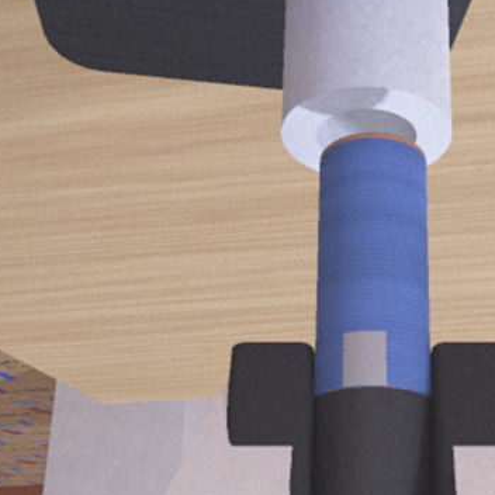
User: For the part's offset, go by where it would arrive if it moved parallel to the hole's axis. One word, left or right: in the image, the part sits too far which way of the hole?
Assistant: right
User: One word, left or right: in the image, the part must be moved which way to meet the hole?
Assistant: left
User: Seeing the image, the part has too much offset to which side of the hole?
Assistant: The right
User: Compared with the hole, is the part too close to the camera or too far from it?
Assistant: Too close
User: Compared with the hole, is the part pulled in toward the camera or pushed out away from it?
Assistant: Pulled in
